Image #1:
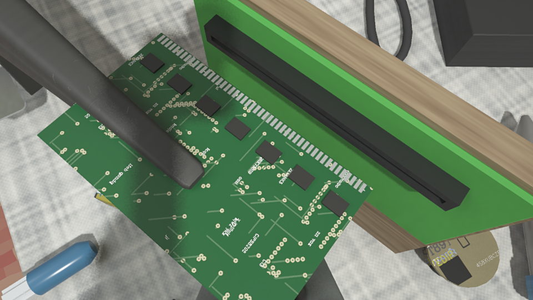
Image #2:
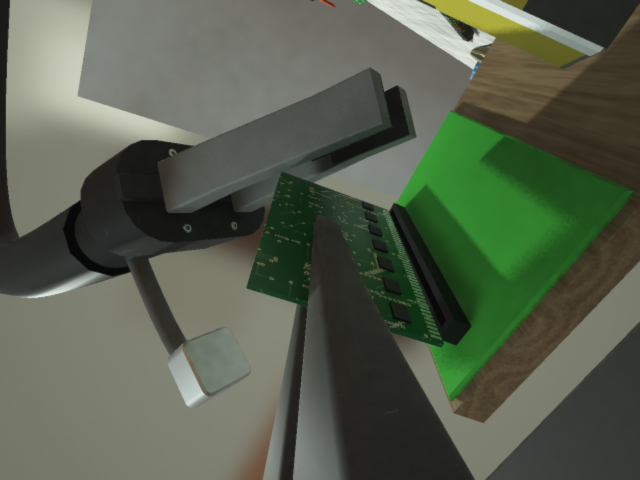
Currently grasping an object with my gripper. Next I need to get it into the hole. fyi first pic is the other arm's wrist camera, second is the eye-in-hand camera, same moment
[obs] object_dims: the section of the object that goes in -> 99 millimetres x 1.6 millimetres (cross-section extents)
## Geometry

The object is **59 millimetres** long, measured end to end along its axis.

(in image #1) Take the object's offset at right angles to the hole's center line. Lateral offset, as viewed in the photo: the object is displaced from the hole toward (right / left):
Left
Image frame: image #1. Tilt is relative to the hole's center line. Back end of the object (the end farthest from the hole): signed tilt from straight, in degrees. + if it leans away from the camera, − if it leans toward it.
-4°
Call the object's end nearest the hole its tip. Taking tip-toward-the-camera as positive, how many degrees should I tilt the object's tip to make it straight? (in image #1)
4 degrees
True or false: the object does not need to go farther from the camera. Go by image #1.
True
